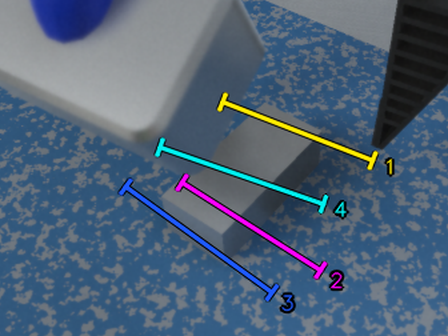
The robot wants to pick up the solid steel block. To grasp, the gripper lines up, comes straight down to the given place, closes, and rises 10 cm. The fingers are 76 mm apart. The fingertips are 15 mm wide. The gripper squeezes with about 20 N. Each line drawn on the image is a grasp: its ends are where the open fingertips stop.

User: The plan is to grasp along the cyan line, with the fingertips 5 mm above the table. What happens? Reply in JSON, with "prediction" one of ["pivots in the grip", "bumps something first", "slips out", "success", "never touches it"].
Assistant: {"prediction": "success"}
